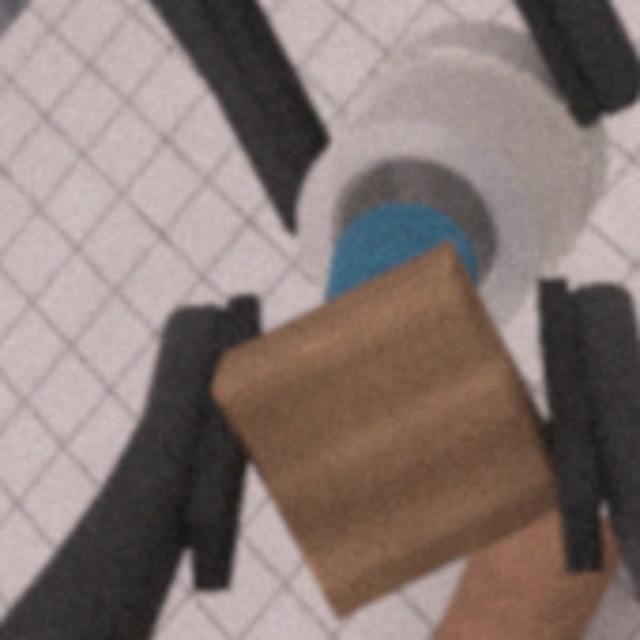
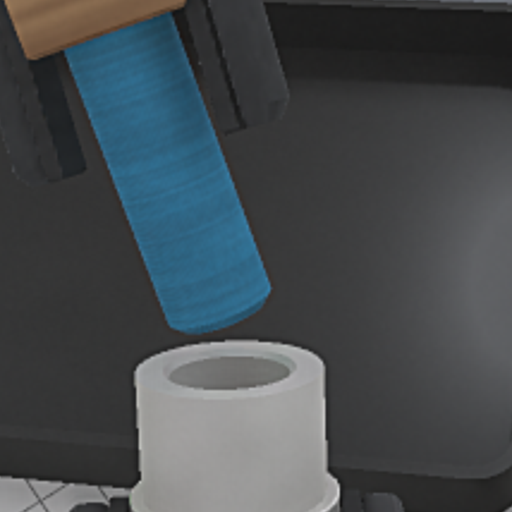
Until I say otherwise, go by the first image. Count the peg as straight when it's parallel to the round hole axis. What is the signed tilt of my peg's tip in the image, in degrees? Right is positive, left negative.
-15°
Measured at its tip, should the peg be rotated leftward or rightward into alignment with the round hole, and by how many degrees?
Rightward, 15°
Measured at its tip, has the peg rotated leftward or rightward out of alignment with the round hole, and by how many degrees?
Leftward, 15°
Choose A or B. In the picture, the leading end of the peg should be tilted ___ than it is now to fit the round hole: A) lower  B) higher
B
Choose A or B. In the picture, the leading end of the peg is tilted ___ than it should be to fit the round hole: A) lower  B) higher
A
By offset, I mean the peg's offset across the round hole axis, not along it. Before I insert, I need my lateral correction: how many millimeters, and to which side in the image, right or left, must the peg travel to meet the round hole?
0.7 mm, left
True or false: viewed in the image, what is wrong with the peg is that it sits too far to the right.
True
